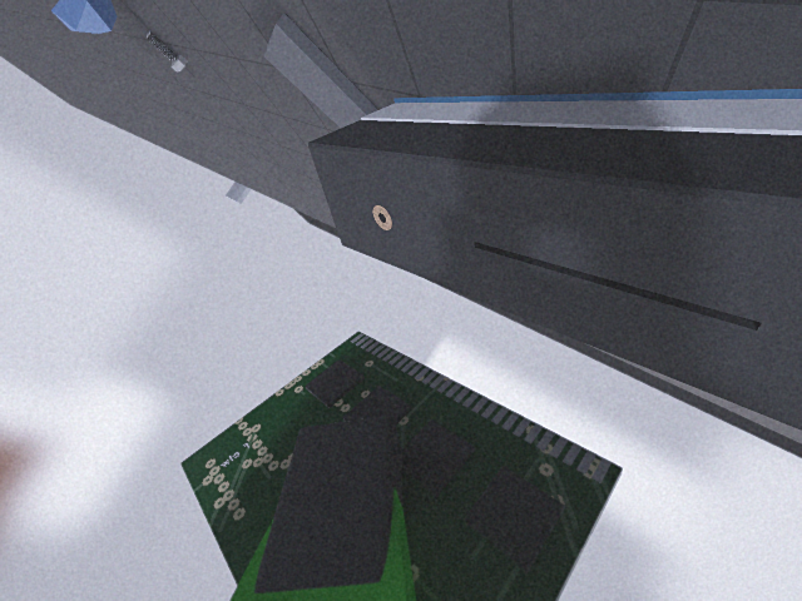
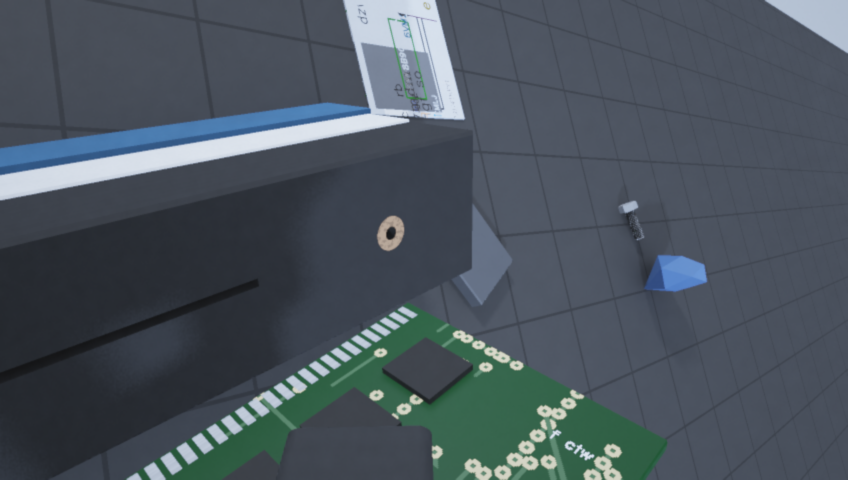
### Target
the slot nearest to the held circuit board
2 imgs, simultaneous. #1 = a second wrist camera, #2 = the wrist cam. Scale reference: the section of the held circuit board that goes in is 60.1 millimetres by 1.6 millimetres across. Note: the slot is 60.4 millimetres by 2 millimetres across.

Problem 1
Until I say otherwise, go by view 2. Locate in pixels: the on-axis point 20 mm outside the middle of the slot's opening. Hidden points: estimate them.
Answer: [147, 386]

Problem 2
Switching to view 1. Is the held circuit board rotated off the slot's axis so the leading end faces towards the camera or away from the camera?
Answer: away

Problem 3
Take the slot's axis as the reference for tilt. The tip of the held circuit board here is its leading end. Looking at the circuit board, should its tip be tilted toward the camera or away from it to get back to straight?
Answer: toward

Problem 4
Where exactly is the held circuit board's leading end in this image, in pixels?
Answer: [452, 381]

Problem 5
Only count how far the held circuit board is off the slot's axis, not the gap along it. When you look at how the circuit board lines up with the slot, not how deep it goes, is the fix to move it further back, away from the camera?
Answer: No

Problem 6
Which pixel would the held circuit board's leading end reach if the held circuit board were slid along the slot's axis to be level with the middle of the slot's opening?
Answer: [551, 276]

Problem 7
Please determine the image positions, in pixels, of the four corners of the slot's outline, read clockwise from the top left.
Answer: [476, 242], [757, 321], [752, 329], [476, 248]

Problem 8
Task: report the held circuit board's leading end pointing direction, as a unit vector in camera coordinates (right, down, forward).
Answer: [0.69, -0.52, 0.50]

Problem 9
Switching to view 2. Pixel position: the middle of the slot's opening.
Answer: [106, 338]

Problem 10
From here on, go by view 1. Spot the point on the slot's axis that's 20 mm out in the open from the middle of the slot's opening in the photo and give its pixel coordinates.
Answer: [540, 327]

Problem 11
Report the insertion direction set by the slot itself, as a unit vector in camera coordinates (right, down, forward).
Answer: [0.69, -0.56, 0.47]

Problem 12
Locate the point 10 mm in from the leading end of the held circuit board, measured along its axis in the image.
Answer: [418, 416]

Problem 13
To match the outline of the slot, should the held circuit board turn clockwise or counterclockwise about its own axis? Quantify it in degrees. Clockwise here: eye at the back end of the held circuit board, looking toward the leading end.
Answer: clockwise, 6°

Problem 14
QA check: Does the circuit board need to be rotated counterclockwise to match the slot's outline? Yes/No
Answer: No

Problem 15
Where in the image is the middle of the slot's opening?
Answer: [584, 276]

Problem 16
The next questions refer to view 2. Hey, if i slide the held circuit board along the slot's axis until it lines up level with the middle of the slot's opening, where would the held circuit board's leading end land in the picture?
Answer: [147, 309]

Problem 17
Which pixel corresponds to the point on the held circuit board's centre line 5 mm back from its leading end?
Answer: [271, 422]

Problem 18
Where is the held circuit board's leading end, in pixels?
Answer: [252, 403]

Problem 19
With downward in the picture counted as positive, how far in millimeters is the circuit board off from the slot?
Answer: -3.0 mm

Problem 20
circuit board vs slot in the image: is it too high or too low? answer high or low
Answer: high
